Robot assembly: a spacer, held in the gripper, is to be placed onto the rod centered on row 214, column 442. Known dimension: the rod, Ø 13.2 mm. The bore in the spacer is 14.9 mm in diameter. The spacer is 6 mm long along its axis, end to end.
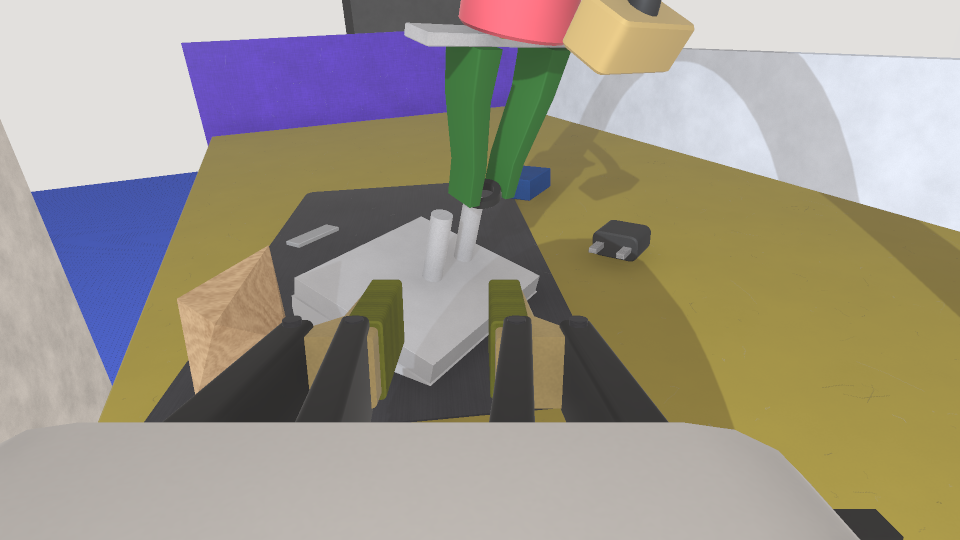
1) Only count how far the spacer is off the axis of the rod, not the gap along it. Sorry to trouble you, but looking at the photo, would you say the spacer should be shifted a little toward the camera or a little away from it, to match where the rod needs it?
toward

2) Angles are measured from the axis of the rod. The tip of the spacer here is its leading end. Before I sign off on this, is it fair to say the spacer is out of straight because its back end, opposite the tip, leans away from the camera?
No

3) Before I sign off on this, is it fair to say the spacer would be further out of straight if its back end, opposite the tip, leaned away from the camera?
No

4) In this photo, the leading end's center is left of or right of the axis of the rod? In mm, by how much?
23 mm right

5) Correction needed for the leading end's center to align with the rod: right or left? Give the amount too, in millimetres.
23 mm left

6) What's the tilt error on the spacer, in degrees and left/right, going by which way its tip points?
15° right

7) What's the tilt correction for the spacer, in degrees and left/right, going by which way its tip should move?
15° left
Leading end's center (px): (483, 197)
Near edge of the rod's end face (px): (440, 219)
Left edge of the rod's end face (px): (431, 212)
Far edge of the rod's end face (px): (443, 209)
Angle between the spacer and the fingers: 21°
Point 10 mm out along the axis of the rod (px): (444, 199)
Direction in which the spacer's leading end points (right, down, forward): [0.10, 0.68, 0.72]
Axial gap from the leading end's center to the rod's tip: 5 mm
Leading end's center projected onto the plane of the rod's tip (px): (481, 204)
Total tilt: 21°
